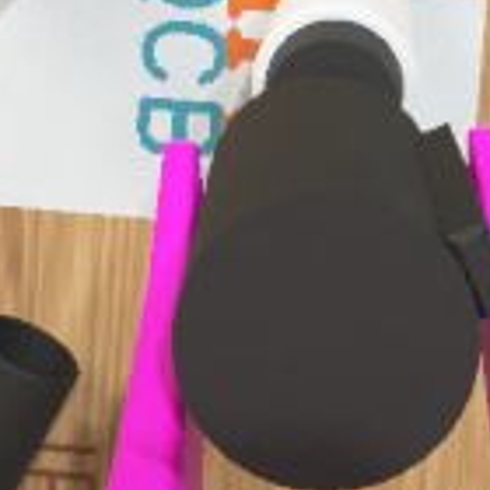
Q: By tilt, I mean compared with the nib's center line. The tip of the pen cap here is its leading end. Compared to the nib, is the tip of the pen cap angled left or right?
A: Left.
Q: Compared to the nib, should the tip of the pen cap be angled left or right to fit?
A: Right.
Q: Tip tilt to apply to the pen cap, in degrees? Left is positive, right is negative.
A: -2°
